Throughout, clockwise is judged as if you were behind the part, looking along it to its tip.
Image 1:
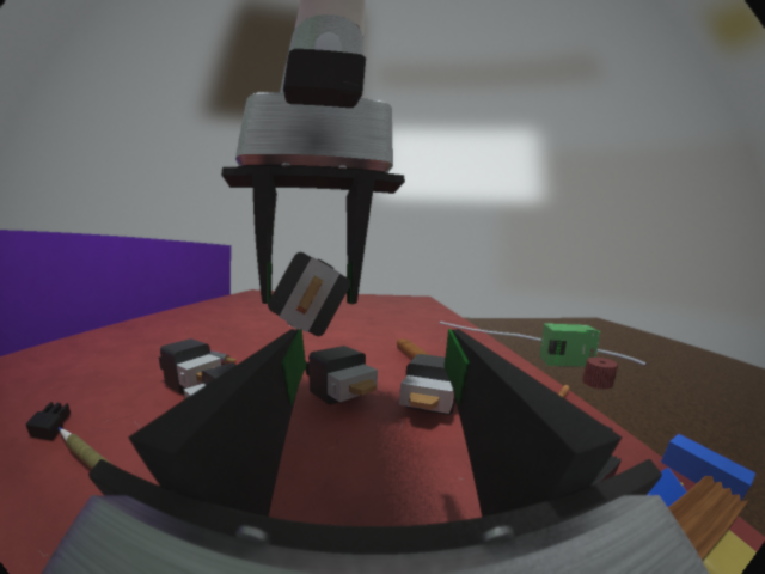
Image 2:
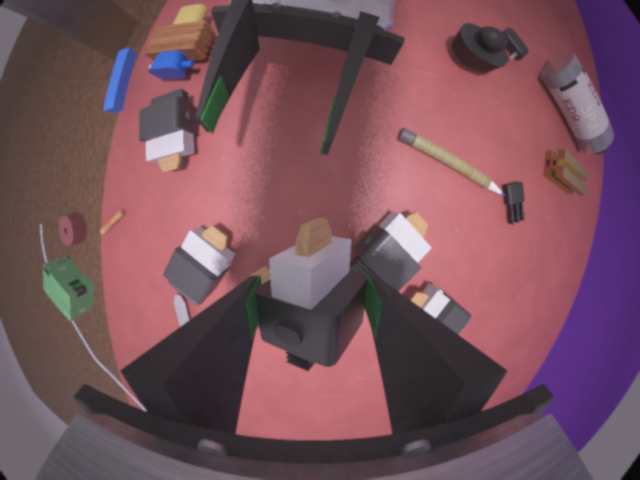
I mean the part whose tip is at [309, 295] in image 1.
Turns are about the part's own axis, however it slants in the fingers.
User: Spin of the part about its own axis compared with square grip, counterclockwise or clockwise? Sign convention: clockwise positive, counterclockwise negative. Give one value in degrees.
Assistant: -29
